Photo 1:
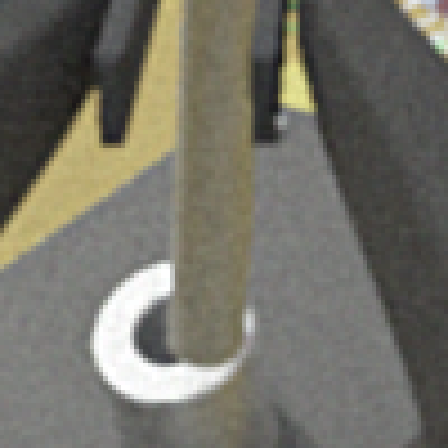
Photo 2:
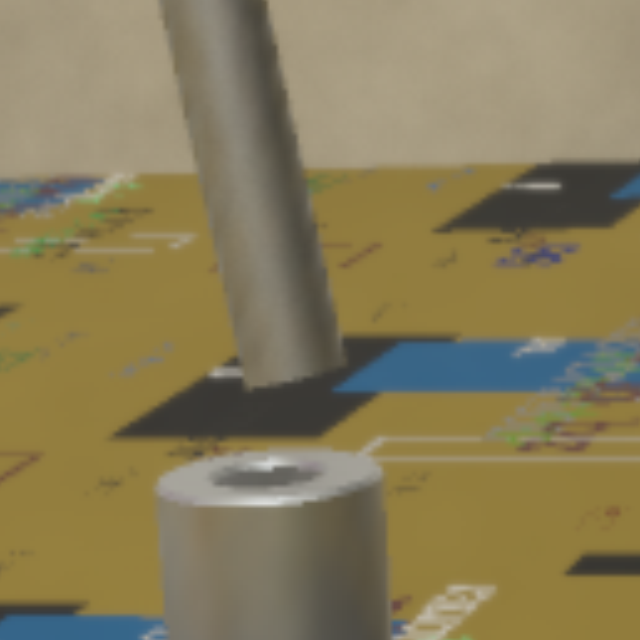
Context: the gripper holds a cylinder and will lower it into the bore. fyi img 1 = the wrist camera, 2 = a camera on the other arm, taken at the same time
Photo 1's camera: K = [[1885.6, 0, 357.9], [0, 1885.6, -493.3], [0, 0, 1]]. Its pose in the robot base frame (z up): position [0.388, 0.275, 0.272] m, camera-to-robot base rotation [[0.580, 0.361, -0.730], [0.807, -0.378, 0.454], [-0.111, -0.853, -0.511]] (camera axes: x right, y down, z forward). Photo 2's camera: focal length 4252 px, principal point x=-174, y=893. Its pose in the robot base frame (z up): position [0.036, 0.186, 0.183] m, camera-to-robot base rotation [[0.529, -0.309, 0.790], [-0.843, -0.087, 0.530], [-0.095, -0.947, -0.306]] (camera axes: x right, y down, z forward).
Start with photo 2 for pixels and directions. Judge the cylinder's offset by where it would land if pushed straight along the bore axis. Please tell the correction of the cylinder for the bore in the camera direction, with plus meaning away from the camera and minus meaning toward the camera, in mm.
-6.0 mm
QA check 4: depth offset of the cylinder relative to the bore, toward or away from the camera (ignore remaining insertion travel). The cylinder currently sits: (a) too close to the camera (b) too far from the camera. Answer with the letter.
b
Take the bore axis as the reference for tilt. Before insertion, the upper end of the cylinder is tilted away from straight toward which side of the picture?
Left
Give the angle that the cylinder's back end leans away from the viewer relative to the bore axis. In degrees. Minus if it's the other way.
7
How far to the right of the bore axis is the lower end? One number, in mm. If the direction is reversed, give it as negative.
2.2
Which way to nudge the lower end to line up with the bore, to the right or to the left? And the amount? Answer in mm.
left, 2.2 mm
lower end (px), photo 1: x=206, y=336
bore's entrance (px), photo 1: x=172, y=328
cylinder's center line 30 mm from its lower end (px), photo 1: x=220, y=78
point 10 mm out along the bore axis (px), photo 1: x=154, y=258
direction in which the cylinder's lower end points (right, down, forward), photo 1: [-0.07, 0.89, 0.44]
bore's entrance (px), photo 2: x=268, y=473
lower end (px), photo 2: x=296, y=375
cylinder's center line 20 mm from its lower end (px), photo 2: x=229, y=76
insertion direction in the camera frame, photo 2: [0.10, 0.95, 0.31]
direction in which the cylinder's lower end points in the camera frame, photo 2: [0.24, 0.96, 0.16]
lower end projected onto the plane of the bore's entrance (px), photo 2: x=301, y=451
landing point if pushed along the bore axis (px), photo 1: x=215, y=372
